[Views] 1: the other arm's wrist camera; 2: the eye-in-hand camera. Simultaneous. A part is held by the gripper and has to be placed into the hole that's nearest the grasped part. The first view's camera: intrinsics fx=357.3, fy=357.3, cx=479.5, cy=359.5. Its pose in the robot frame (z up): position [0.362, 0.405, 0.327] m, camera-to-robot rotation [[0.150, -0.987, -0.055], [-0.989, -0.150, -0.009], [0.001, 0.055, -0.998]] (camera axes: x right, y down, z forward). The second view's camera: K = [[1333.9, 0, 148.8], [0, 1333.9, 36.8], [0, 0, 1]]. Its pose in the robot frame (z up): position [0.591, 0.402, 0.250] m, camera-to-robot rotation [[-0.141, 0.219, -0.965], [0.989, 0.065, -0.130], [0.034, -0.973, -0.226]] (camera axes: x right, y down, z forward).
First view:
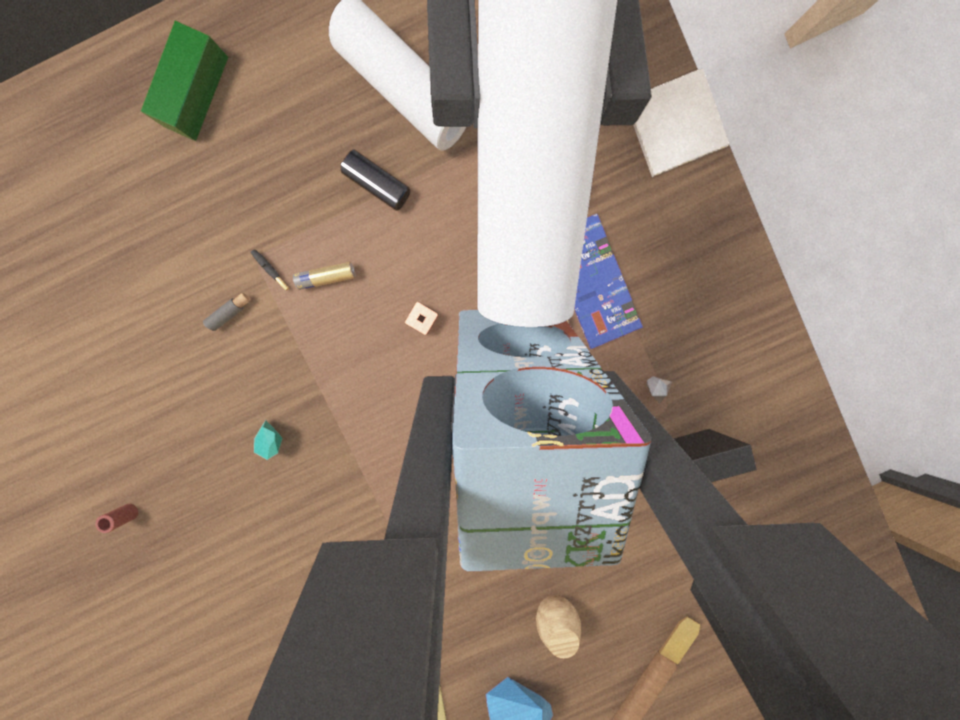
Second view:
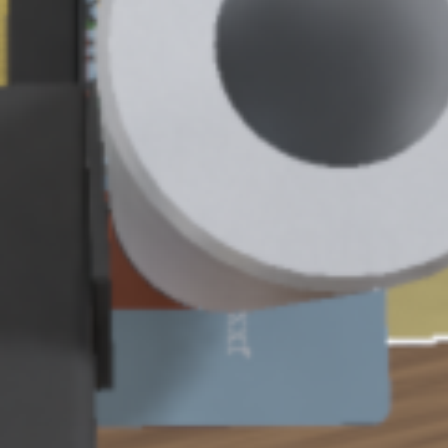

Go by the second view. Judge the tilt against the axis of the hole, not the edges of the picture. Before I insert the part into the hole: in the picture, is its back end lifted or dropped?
Lifted
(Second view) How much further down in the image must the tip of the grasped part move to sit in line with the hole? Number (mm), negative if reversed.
0
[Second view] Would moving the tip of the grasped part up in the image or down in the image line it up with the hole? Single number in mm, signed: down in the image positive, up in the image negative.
0
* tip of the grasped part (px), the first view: (525, 307)
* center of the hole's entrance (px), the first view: (523, 337)
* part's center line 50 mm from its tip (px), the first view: (534, 174)
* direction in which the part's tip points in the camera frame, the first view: [-0.01, 0.88, 0.48]
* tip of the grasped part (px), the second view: (228, 191)
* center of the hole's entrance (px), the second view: (221, 195)
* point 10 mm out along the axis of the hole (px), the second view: (226, 192)
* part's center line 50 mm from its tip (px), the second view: (257, 152)
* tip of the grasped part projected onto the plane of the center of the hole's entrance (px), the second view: (221, 195)
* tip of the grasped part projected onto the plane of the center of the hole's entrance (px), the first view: (523, 337)
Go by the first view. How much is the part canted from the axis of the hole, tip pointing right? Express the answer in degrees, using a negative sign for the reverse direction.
-1
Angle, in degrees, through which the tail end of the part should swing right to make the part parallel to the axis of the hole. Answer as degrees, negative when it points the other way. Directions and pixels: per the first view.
-1
